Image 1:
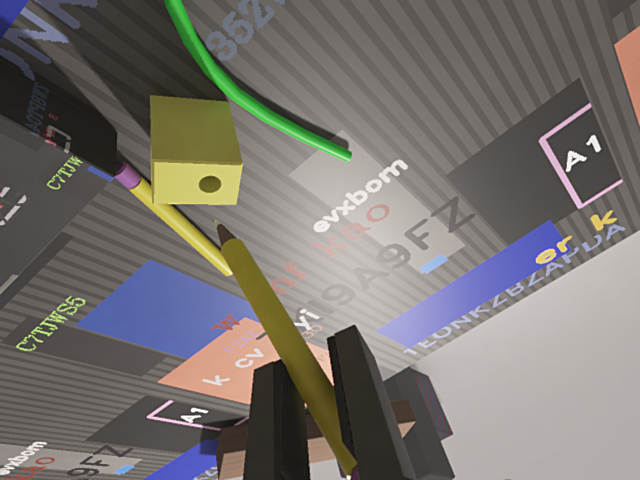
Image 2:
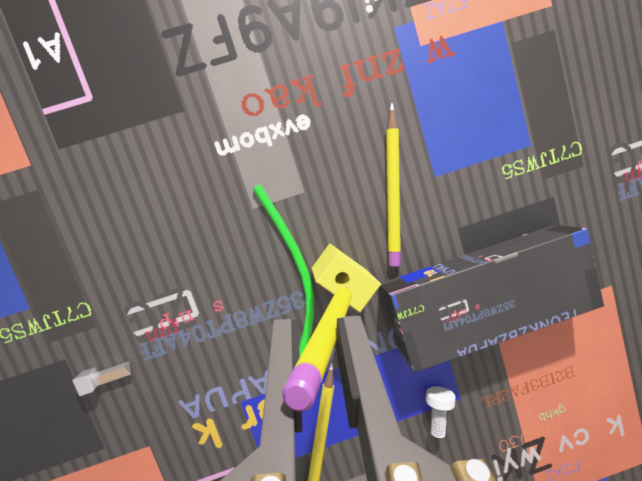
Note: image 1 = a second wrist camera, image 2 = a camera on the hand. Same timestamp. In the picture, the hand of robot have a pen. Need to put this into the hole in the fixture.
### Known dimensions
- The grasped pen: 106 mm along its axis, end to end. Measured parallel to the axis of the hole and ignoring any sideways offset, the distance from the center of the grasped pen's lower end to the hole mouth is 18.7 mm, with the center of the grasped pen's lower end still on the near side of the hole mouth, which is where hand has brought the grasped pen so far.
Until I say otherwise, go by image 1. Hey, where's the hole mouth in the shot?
[210, 184]

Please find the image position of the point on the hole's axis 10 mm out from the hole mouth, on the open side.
[212, 202]

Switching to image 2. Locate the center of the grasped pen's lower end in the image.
[347, 286]

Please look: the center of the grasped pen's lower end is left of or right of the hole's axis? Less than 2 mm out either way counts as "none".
none

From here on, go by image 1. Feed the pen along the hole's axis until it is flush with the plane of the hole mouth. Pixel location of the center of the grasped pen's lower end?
[210, 184]

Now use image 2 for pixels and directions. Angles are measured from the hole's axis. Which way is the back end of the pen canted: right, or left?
It's canted left.

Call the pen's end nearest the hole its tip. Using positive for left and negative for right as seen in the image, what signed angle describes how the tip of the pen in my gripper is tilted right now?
-15°

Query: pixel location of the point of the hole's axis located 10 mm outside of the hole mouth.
[345, 283]

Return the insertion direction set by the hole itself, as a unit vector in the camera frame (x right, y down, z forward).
[-0.09, -0.11, 0.99]

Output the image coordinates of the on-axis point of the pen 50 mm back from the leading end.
[333, 319]

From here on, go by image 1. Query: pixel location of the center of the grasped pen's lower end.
[215, 220]

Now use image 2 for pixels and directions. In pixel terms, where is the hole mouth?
[342, 279]

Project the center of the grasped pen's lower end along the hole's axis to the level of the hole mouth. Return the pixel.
[342, 278]

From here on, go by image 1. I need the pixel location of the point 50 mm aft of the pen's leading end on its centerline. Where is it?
[275, 321]

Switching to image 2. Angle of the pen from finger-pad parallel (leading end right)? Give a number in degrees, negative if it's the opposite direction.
+15

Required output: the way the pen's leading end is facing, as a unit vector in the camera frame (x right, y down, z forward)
[0.18, -0.11, 0.98]
